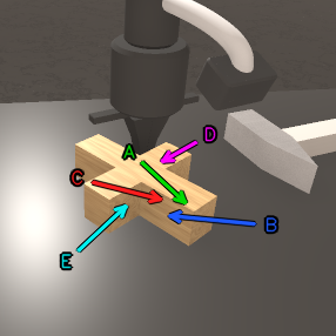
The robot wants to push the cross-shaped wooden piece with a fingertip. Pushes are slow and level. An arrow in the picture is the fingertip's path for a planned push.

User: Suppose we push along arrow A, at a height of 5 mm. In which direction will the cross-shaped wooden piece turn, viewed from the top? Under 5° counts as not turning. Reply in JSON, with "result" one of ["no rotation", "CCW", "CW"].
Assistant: {"result": "CW"}
